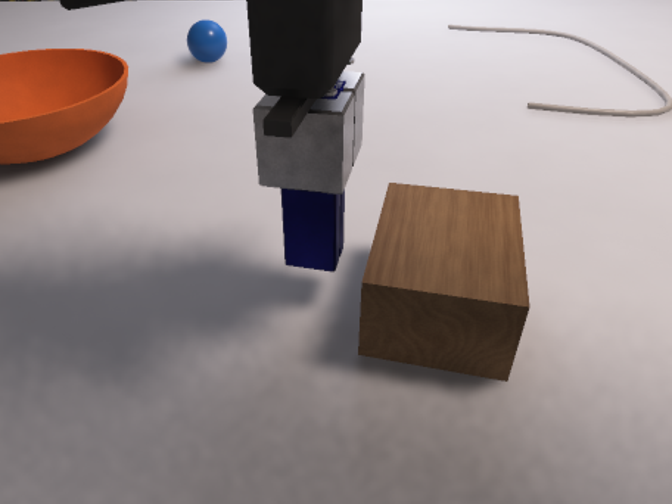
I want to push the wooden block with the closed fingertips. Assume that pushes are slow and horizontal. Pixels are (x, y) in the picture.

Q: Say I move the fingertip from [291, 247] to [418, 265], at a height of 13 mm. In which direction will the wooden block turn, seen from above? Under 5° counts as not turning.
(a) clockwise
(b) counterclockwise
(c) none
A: a
